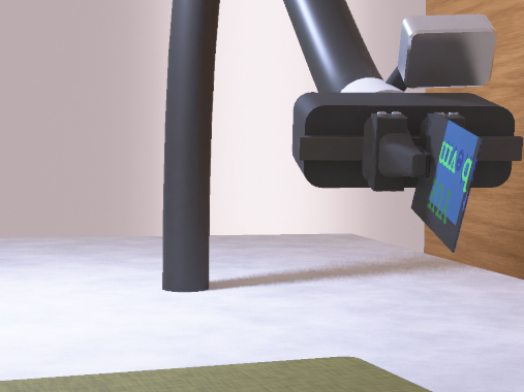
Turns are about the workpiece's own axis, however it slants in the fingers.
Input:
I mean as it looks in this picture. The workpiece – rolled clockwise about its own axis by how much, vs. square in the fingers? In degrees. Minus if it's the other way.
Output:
11
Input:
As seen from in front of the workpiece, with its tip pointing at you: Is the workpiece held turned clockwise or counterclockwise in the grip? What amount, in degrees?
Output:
Clockwise, 11 deg
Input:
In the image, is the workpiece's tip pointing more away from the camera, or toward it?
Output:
Toward
